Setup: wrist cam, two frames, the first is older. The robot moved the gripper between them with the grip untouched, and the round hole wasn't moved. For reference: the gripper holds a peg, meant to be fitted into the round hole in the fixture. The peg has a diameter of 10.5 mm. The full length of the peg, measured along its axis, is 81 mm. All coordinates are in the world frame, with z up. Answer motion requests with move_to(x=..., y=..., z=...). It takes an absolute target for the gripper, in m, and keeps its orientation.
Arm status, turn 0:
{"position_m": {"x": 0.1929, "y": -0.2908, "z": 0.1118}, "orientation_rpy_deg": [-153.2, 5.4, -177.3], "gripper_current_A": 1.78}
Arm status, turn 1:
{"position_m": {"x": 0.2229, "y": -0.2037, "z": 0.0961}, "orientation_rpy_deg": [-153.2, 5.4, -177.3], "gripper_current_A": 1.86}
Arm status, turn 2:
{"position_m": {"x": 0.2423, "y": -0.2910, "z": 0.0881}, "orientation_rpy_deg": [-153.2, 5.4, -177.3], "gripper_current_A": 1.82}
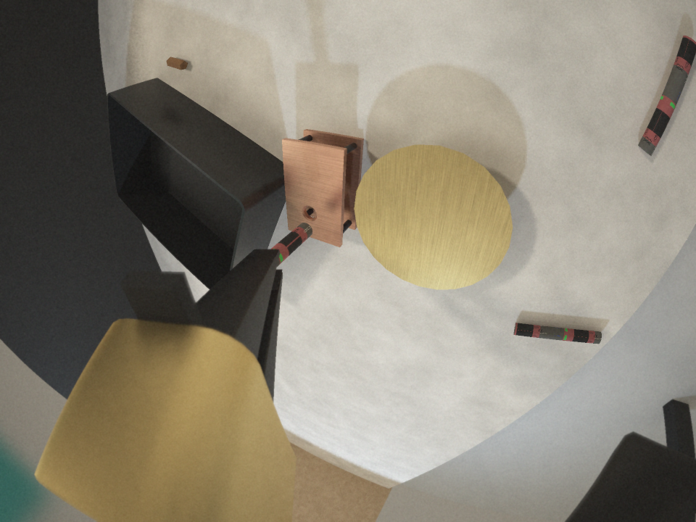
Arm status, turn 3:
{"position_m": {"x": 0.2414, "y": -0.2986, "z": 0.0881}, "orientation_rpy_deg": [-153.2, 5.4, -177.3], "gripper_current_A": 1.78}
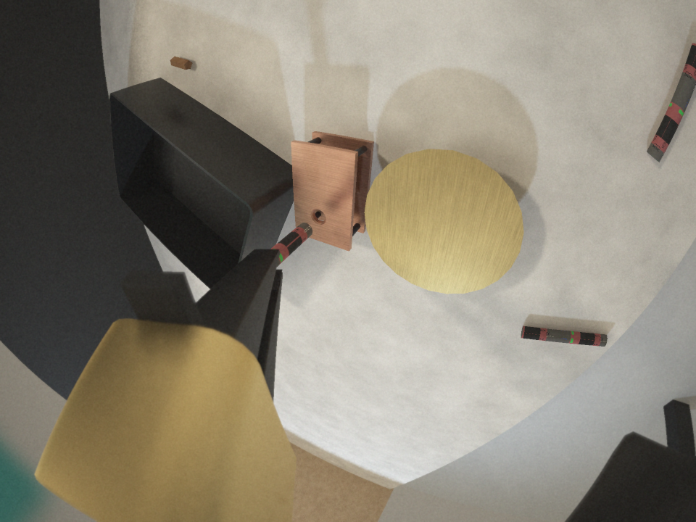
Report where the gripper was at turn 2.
{"x": 0.2423, "y": -0.2910, "z": 0.0881}

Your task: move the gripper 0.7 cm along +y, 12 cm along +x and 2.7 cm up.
move_to(x=0.3614, y=-0.2916, z=0.1151)
